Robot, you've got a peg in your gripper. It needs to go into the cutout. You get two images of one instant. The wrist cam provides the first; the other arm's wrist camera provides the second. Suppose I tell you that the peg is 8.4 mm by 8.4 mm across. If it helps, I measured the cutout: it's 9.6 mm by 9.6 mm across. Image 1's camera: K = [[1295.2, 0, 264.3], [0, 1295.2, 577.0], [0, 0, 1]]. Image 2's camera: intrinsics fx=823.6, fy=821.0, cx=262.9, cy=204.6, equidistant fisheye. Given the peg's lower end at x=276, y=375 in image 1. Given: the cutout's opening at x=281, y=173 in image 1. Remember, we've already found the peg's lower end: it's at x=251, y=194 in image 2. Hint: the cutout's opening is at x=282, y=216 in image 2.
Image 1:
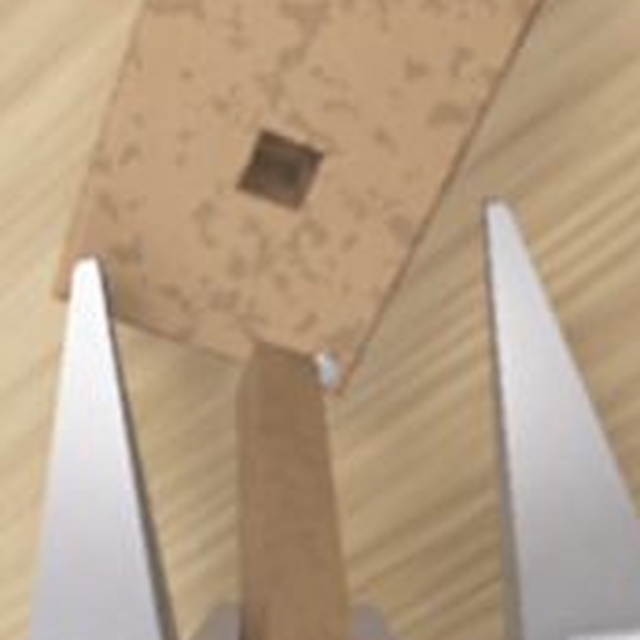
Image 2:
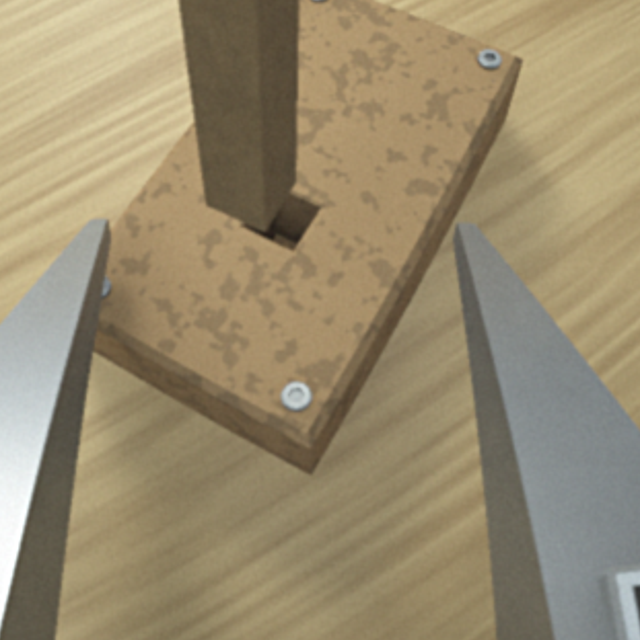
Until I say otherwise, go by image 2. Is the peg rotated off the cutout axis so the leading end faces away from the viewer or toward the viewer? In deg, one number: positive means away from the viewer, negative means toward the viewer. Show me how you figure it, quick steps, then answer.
If it were straight, the peg would be seen about 32° from end-on
It's seen about 35° from end-on
Its back end leans 35 - 32 = 3° away from the viewer, so its leading end points toward the viewer
Final answer: -3
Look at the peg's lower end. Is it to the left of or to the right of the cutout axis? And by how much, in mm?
Left, 4.1 mm
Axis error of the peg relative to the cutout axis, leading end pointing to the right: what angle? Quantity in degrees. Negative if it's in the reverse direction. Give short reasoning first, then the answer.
Leading end at x=251, y=194
30 mm back along its center line: x=241, y=18
If it were straight, that would be at x=229, y=30
The difference has a component of 12.9 px to the right
At about 10.29 px/mm, that's 12.9 / 10.29 = 1.3 mm
Its back end leans asin(1.3 / 30) = 2° that way, so its leading end points to the left
Final answer: -2
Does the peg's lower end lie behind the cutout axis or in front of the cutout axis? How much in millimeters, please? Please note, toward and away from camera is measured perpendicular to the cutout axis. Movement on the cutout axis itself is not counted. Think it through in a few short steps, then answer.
Image 2: leading end at x=251, y=194, cutout at x=282, y=216
Image 1: leading end at x=276, y=375, cutout at x=281, y=173
Let g be the gap along the axis, d the offset away from image 2's camera, and s the offset to the right in image 2
s ≈ -4.1 mm
In image 2 it looks 3.1 mm out along the axis: 0.51 g + 0.86 d + 0.03 s = 3.1
In image 1 it looks 25.1 mm out along the axis: 0.39 g - 0.9 d - 0.2 s = 25.1
Solving: g = 29.9 mm, d = -14.0 mm
Final answer: In front, 14.0 mm
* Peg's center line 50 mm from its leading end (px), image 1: x=293, y=616
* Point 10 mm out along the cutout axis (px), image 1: x=281, y=204
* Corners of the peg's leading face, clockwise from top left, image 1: x=256, y=338, x=318, y=357, x=295, y=411, x=235, y=393
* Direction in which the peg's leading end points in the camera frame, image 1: [-0.03, -0.60, 0.80]
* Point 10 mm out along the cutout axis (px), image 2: x=279, y=183
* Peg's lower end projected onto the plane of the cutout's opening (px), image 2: x=265, y=294
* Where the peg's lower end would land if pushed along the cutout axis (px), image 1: x=276, y=268
